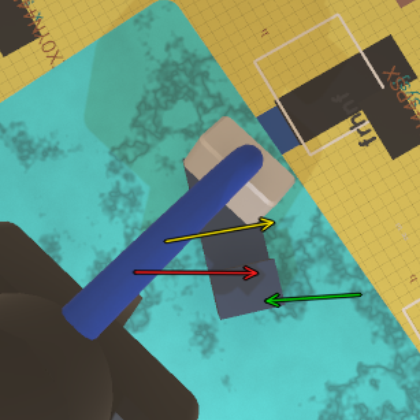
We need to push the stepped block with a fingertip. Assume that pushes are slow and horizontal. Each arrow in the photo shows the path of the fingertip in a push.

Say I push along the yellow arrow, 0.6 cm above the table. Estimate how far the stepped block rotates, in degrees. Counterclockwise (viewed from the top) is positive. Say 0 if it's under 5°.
-53
